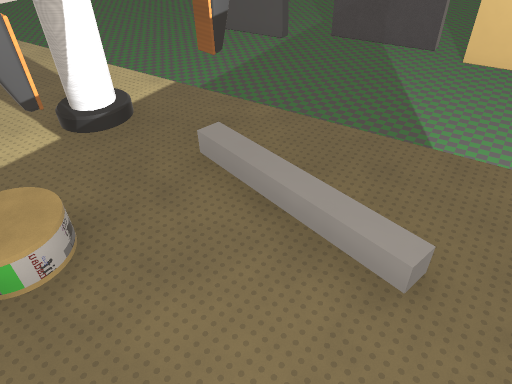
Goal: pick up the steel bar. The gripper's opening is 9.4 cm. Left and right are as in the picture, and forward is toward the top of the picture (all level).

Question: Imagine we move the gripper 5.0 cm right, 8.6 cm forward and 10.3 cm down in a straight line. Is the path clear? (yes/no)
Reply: yes
